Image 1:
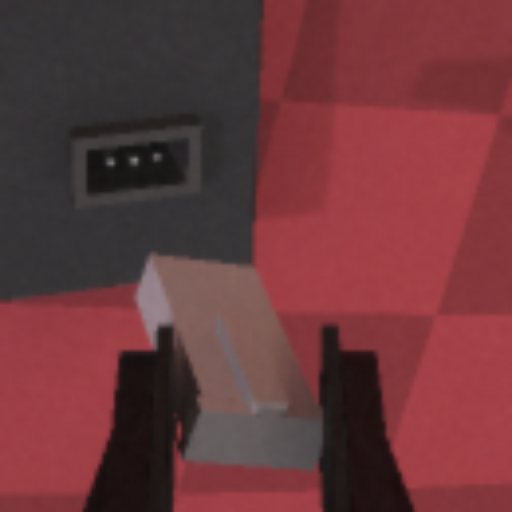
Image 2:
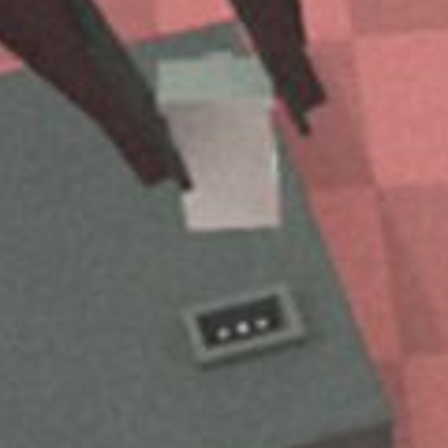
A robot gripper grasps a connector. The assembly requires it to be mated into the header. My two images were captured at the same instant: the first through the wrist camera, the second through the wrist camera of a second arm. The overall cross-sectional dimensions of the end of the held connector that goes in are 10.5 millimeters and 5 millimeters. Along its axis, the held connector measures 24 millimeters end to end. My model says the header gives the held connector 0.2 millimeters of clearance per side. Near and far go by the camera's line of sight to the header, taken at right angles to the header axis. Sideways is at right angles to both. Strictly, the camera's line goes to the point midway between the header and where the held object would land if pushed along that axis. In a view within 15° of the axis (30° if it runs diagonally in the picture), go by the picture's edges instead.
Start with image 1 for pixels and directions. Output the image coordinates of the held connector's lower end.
(194, 280)
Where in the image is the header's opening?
(137, 166)
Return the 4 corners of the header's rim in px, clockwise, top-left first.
(86, 150), (188, 138), (187, 182), (87, 195)
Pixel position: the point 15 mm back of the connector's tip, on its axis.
(233, 377)
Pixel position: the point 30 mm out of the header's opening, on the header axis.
(219, 327)
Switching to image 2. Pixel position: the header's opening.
(242, 321)
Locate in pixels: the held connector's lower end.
(234, 211)
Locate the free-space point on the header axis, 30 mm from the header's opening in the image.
(232, 168)
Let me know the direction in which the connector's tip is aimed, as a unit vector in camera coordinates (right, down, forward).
[0.07, 0.56, 0.82]
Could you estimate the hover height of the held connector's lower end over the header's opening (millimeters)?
22
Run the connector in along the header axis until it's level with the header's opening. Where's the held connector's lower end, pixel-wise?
(241, 321)
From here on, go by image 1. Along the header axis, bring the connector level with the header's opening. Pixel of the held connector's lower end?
(136, 166)
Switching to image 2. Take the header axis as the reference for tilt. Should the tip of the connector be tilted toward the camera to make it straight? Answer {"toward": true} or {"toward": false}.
{"toward": true}
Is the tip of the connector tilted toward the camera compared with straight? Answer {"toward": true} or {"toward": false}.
{"toward": false}
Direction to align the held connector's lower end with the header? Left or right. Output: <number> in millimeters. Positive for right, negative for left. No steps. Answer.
0
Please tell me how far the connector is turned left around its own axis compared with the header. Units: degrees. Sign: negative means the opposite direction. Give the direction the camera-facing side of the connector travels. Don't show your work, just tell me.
16
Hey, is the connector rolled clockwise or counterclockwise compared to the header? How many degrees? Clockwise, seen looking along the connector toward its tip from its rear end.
16° clockwise
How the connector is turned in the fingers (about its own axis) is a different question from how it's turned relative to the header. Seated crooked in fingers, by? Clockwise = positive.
+18°
